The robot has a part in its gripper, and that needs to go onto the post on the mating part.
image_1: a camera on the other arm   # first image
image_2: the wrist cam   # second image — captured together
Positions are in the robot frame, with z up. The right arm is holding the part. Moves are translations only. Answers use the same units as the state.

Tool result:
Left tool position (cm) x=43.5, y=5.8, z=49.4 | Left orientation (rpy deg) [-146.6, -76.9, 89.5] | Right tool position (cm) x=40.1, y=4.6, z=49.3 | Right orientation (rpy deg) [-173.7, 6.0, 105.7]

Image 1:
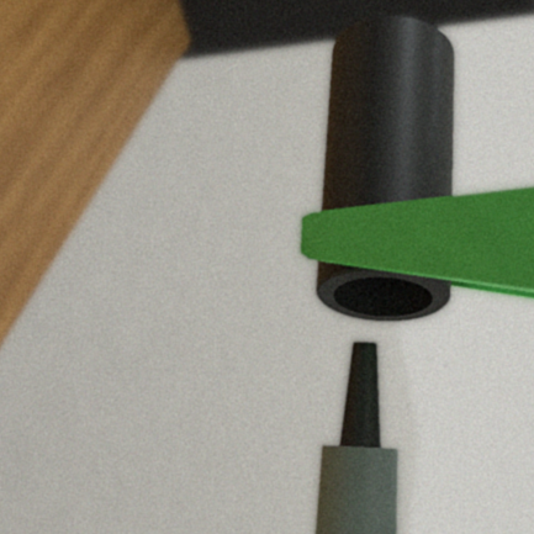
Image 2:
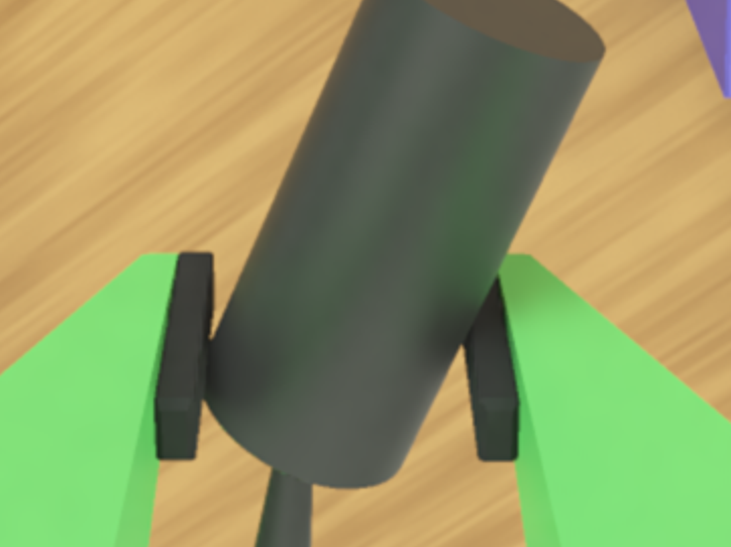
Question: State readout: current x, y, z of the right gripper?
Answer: x=40.1, y=4.6, z=49.3
